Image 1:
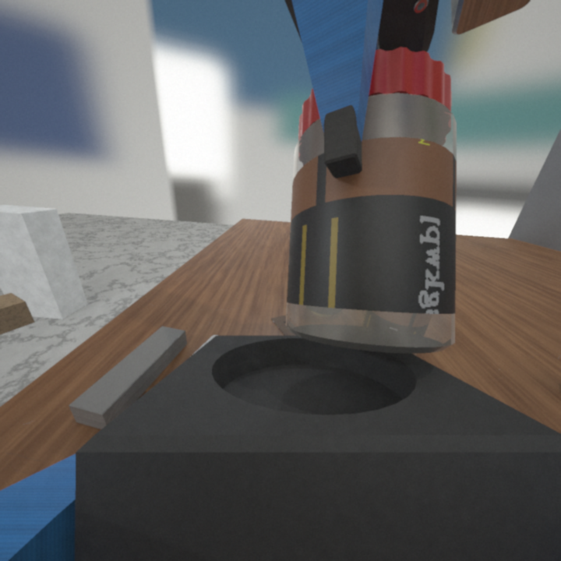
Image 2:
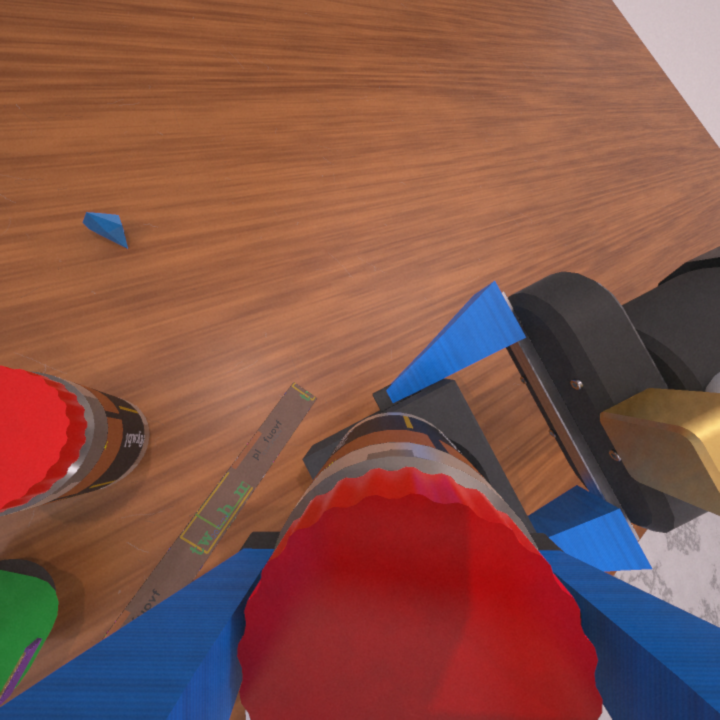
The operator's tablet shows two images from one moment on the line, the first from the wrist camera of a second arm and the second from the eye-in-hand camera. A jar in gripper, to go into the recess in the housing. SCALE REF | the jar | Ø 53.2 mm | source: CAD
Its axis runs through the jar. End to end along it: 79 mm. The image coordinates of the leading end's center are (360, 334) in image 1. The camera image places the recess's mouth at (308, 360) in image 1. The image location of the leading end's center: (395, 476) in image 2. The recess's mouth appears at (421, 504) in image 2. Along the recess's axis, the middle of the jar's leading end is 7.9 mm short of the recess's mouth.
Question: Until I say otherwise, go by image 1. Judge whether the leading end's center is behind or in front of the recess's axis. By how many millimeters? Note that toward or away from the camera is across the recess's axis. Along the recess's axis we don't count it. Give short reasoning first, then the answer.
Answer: Image 1: leading end at (360, 334), recess at (308, 360)
Image 2: leading end at (395, 476), recess at (421, 504)
Let g be the gap along the axis, d the offset away from image 1's camera, and s the offset to the right in image 1
s ≈ 17.5 mm
In image 1 it looks 9.5 mm out along the axis: 0.95 g + 0.32 d - 0.04 s = 9.5
In image 2 it looks -6.2 mm across the axis (right is positive): -0.99 d + 0.11 s = -6.2
Solving: g = 8.0 mm, d = 8.2 mm
Final answer: behind, 8.2 mm
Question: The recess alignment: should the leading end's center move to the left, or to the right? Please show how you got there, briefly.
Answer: Leading end at (360, 334), recess at (308, 360)
Gap along the axis ≈ 7.9 mm
Pushed straight in, it lands at (360, 356)
Its miss has a component of 52.1 px to the right
Scale that way ≈ 2.99 px/mm
Offset = 52.1 / 2.99 = 17.4 mm
Final answer: left
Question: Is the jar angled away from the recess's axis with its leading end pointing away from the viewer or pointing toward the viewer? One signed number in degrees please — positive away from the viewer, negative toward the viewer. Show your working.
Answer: If it were straight, the jar would be seen about 78° from end-on
It's seen about 81° from end-on
Its tail end leans 81 - 78 = 3° away from the viewer, so its leading end points toward the viewer
Final answer: -3
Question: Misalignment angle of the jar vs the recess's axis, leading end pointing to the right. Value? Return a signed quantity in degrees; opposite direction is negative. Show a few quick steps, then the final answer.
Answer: Leading end at (360, 334)
50 mm back along its center line: (364, 196)
If it were straight, that would be at (359, 194)
The difference has a component of 5.7 px to the right
At about 2.93 px/mm, that's 5.7 / 2.93 = 1.9 mm
Its tail end leans asin(1.9 / 50) = 2° that way, so its leading end points to the left
Final answer: -2
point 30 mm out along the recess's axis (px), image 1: (308, 271)
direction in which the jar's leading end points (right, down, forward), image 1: [-0.05, 1.00, -0.05]
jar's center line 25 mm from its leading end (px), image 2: (396, 503)
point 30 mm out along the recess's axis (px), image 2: (437, 547)
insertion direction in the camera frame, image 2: [0.03, 0.02, 1.00]
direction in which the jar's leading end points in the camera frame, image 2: [0.10, 0.05, 0.99]
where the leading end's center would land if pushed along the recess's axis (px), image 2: (393, 469)
